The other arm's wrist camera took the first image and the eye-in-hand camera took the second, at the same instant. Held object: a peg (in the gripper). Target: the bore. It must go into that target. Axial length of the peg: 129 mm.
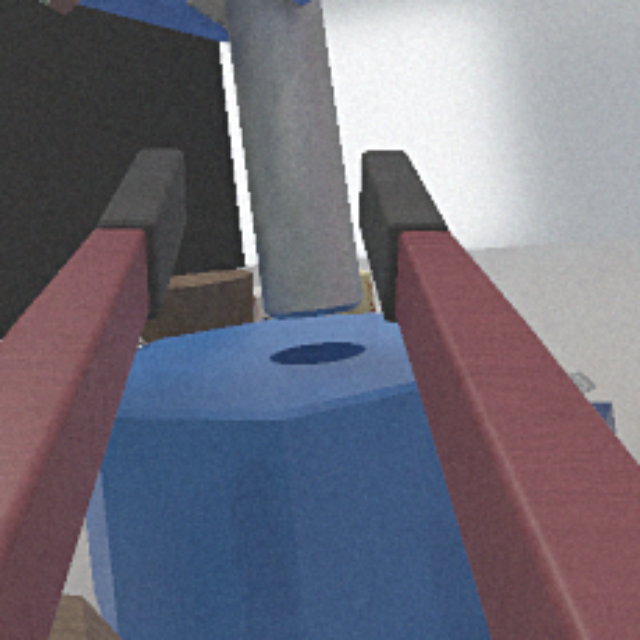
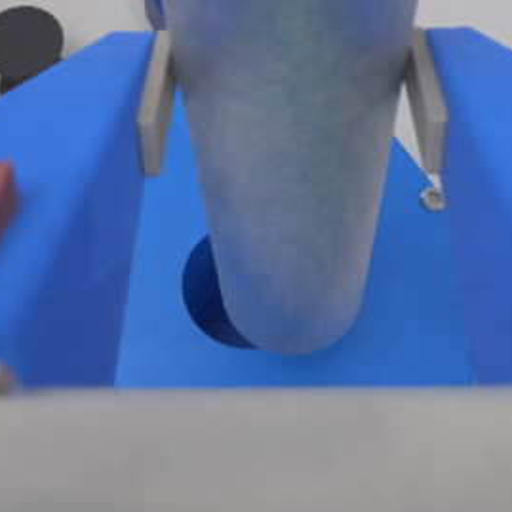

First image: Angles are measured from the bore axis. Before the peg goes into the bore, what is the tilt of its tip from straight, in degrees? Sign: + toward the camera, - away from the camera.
+4°
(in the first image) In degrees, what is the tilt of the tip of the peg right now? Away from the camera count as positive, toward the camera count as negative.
-4°
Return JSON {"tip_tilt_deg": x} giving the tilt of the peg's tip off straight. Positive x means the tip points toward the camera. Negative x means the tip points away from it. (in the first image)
{"tip_tilt_deg": 4}
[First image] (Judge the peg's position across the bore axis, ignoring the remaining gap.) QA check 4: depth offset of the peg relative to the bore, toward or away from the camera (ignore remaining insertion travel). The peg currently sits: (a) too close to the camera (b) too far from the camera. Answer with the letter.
a
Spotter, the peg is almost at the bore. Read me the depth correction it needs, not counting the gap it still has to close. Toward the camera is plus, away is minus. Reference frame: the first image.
-10 mm
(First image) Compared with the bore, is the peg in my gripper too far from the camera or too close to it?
It's too close to the camera.
